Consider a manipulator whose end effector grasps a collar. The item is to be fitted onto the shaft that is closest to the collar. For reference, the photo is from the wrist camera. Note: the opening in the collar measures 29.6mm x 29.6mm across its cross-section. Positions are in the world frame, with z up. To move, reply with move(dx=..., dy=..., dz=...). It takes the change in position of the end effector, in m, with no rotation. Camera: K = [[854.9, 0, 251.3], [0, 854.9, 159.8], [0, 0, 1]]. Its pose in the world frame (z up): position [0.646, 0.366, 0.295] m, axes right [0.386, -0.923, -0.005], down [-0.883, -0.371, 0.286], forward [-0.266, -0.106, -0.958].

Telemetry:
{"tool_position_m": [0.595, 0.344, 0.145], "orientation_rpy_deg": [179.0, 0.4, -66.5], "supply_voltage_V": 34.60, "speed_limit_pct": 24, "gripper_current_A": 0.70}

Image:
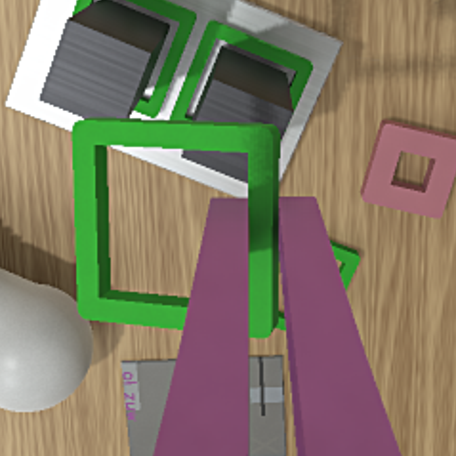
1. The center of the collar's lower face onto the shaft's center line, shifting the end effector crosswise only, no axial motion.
move(dx=-0.001, dy=-0.010, dz=0.000)
